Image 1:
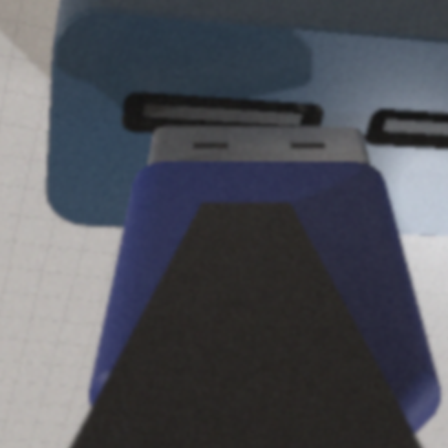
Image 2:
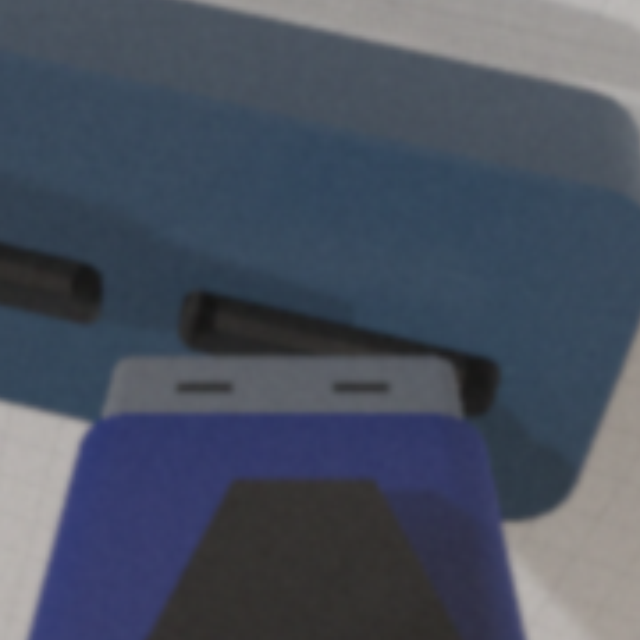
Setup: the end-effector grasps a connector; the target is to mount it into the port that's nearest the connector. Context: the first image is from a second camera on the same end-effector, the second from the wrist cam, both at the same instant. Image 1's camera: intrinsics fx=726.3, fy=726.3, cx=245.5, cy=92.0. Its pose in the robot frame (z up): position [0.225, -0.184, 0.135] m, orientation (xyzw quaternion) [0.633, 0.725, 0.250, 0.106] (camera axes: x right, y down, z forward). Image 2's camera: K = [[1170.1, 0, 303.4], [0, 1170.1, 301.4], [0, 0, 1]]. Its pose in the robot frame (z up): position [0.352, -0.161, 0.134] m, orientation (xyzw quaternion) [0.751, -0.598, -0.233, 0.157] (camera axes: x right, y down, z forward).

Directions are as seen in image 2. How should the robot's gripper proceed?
Swing the connector's rear end 9° left and 3° away from the camera, pivoting on its tip. Roll it 10° clockwise, as seen from its rear end. Move the connector 4.2 mm right. Then guide it straight in.
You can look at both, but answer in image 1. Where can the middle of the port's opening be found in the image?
[225, 117]
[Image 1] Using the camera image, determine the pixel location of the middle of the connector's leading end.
[258, 145]
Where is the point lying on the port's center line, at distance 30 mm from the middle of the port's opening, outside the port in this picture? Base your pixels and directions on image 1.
[257, 242]
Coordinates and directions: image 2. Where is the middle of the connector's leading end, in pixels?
[284, 386]
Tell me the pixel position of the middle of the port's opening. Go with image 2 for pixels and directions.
[337, 354]
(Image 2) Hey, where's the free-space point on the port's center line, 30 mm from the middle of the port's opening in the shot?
[285, 562]
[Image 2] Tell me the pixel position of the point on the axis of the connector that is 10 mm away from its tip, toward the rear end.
[282, 451]
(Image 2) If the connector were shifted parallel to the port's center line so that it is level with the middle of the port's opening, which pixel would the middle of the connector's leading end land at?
[297, 344]
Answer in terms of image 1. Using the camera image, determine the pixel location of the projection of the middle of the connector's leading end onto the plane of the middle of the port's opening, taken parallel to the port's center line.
[250, 119]
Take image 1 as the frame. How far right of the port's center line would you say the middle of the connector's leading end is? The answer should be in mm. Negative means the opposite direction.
3.8
